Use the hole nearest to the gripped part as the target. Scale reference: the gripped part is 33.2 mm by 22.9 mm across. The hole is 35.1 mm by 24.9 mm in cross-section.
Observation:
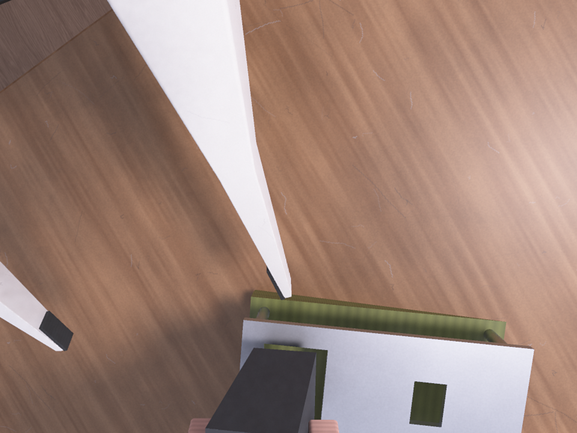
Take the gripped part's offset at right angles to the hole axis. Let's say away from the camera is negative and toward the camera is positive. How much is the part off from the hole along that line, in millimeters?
+3.9 mm
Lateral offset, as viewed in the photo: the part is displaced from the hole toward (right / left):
Left
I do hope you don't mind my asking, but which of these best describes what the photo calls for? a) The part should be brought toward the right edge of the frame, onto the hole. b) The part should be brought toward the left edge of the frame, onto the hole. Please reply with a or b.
a
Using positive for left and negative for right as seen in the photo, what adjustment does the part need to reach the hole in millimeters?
-2.9 mm
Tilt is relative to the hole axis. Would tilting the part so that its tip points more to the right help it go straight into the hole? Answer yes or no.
no
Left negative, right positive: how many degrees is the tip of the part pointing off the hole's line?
5°
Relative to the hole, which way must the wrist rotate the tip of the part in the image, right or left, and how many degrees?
Left, 5 degrees
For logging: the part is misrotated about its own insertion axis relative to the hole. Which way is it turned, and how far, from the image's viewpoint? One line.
counterclockwise 4 degrees
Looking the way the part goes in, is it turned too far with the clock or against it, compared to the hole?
Against it
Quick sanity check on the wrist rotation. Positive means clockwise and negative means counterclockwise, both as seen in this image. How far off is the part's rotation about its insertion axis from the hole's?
-4°
